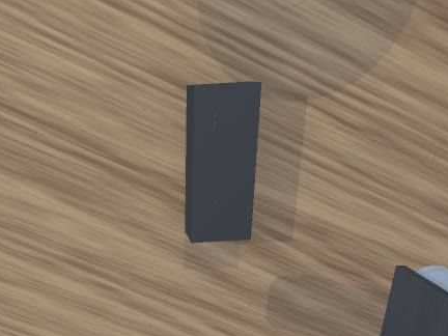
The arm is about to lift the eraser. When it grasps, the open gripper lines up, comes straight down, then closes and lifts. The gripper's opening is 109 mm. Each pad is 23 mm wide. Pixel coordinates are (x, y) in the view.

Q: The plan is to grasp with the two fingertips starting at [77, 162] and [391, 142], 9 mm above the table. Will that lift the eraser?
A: Yes
